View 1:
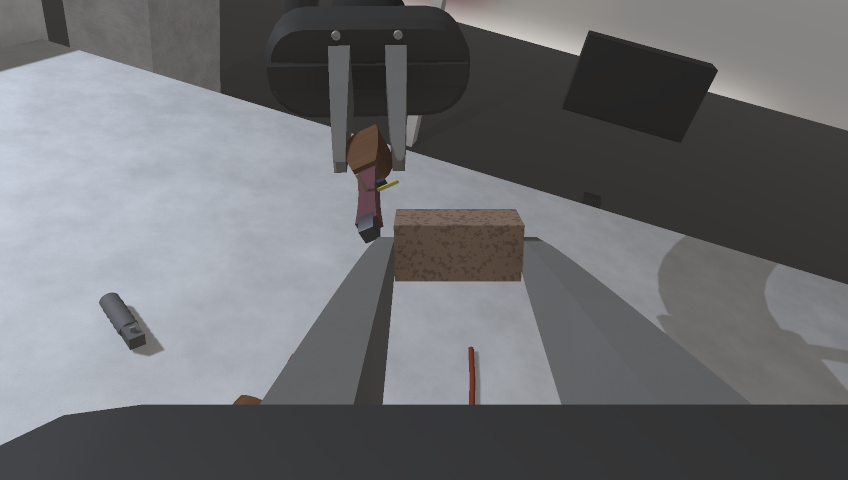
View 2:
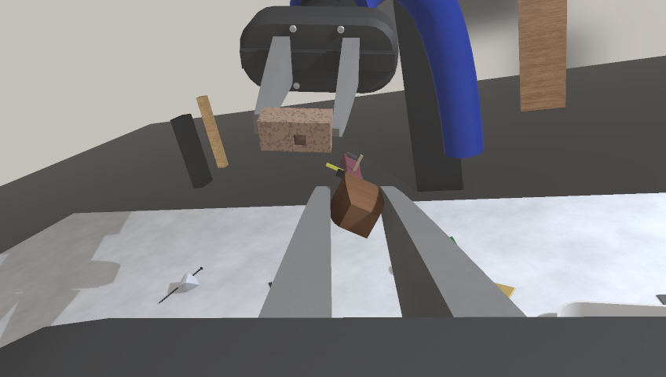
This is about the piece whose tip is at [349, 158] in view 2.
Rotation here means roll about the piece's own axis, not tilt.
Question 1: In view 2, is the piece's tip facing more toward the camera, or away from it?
away
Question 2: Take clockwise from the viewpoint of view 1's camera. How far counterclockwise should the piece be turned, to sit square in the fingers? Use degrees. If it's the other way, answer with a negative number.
-25
